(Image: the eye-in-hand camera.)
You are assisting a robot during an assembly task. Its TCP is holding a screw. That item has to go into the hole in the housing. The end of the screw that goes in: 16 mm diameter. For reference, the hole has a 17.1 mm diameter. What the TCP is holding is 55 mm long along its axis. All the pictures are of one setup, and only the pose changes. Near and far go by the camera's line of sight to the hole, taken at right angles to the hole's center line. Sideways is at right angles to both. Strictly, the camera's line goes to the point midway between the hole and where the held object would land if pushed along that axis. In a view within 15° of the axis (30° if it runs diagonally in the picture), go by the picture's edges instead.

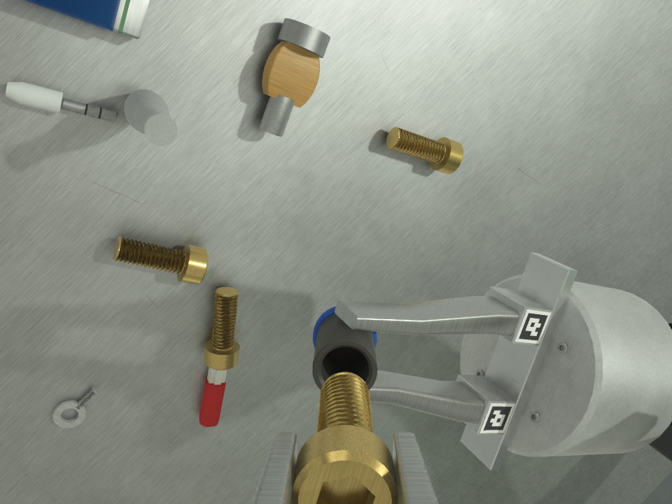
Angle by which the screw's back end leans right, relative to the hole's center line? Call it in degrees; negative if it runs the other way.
0
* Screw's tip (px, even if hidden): [344, 393]
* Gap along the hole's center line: 17.8 mm

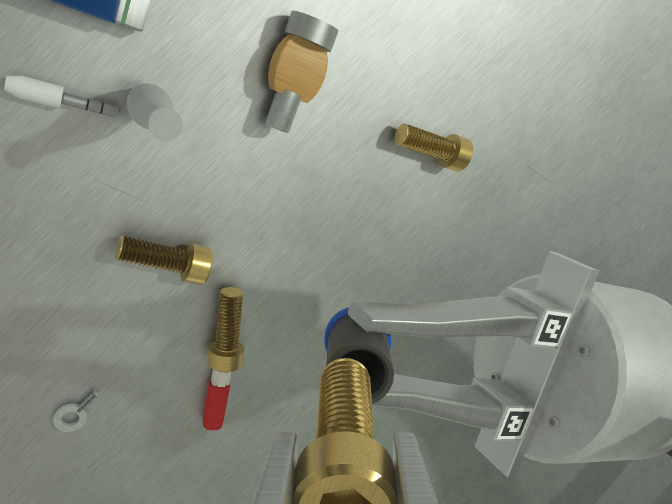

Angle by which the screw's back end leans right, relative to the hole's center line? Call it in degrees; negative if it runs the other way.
0
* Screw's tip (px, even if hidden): [345, 378]
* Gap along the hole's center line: 8.9 mm

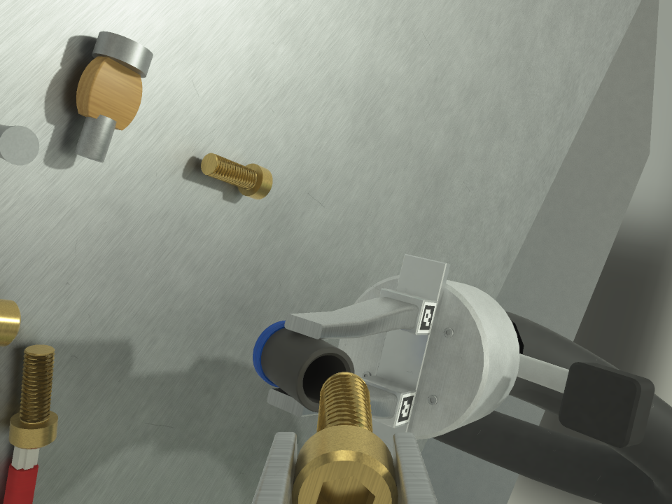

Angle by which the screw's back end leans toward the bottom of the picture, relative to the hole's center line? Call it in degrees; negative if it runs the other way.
22
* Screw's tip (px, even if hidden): [344, 393]
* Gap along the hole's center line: 13.1 mm

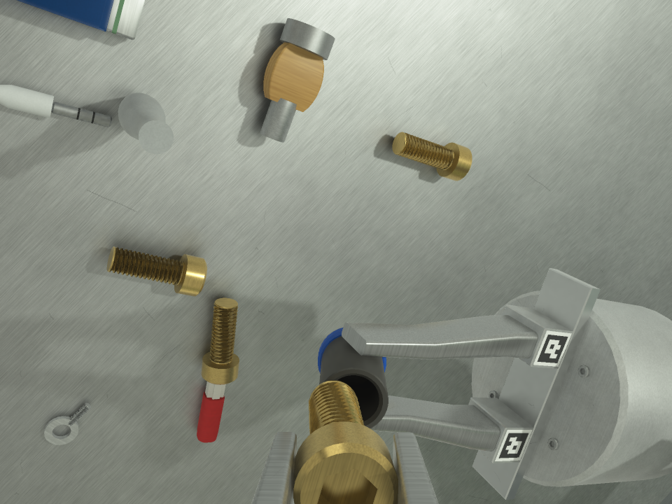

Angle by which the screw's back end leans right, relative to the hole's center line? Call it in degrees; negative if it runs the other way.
5
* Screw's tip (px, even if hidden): [332, 402]
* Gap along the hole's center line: 1.0 mm

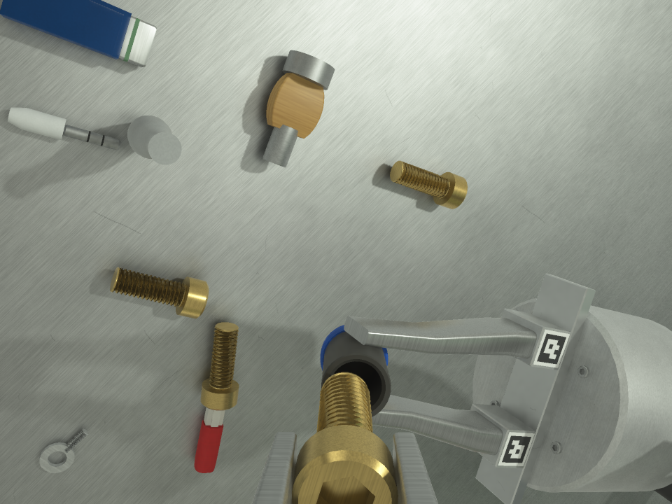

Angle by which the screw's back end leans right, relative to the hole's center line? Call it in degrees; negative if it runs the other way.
-1
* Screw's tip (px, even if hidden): [344, 393]
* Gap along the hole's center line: 3.6 mm

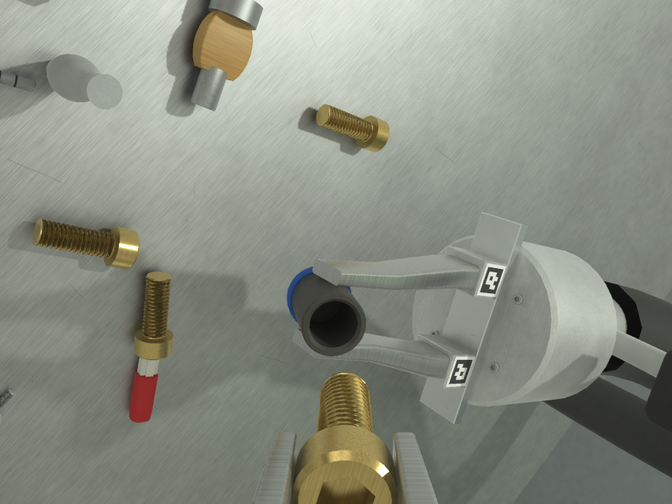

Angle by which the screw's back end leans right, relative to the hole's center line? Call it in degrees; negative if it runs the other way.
-10
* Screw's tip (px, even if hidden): [344, 393]
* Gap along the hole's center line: 19.3 mm
